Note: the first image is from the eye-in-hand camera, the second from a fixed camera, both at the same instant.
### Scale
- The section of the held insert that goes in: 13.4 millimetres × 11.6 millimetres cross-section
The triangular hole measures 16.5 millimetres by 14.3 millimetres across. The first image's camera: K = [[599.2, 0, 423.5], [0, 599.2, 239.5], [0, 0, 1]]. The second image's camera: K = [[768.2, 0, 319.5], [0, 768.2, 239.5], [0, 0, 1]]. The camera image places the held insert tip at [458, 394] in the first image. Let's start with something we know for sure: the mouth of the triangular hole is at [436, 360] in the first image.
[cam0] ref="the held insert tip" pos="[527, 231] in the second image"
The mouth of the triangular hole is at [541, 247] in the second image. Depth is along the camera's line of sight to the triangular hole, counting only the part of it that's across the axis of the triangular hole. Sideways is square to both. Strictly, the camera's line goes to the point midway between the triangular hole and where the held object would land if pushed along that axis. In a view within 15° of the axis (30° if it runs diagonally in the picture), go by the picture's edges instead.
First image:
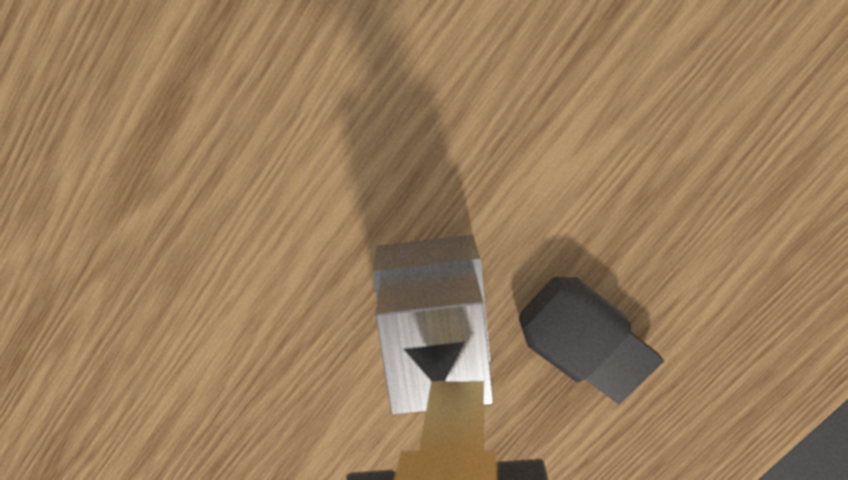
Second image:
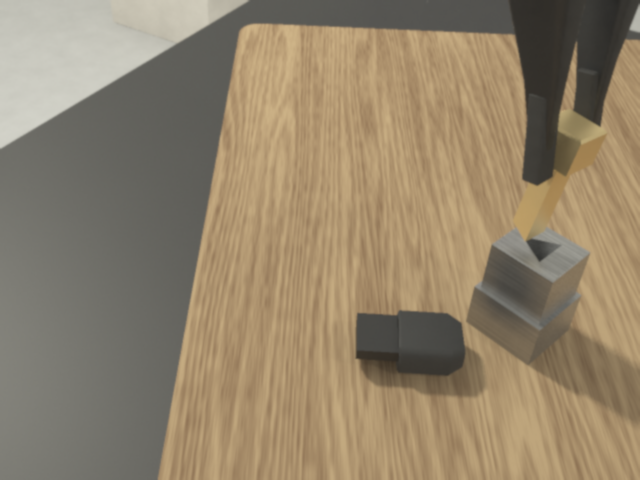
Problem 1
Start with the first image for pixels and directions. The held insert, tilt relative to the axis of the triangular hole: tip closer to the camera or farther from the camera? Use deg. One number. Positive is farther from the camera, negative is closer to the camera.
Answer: 4

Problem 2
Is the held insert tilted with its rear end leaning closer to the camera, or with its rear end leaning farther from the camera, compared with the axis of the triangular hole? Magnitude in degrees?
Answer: 4° closer

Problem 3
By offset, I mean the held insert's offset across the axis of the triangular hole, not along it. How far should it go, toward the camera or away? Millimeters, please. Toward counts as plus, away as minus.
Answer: +6 mm

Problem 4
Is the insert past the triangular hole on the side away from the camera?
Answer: Yes

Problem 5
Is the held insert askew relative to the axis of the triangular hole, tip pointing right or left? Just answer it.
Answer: Right

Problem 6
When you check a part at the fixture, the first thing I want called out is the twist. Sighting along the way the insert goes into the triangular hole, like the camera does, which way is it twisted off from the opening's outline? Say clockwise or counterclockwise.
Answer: clockwise

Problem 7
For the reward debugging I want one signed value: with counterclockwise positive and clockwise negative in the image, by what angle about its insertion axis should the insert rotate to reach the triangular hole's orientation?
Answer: 3°
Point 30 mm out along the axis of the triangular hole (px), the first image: [441, 433]
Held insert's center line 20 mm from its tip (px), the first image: [454, 441]
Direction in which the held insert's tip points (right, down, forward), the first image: [0.10, -0.27, 0.96]
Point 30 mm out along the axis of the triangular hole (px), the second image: [559, 189]
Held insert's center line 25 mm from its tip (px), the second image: [549, 181]
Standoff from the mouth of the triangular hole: 8 mm
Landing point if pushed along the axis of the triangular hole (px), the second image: [523, 245]
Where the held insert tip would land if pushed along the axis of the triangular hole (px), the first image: [456, 377]
